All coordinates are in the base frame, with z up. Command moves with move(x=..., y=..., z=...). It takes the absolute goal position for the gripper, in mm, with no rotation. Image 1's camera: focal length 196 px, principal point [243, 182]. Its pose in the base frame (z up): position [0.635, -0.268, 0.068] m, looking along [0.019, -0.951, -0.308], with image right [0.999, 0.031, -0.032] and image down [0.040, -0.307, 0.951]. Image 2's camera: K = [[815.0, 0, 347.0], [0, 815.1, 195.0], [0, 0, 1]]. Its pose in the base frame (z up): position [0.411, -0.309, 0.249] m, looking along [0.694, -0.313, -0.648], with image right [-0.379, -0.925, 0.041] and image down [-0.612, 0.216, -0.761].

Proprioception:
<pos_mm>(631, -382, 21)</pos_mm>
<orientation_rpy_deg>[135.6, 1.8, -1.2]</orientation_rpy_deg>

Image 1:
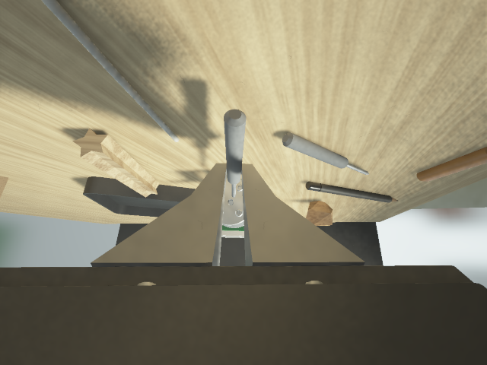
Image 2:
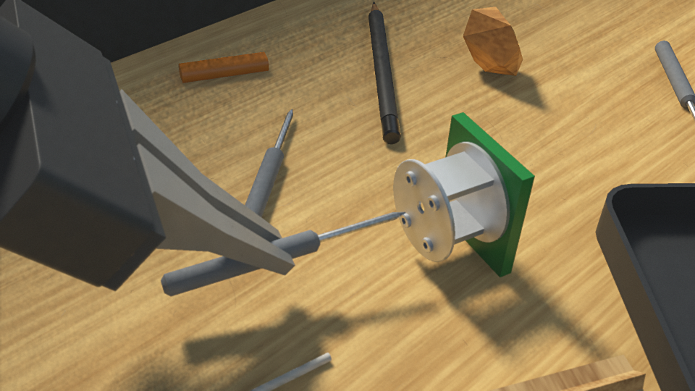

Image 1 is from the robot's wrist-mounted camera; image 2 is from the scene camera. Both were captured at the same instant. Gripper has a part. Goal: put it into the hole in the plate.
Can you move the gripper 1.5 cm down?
move(x=631, y=-382, z=6)

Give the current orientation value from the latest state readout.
[135.6, 1.8, -1.2]

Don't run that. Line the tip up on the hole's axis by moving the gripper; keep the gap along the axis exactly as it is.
move(x=628, y=-382, z=24)
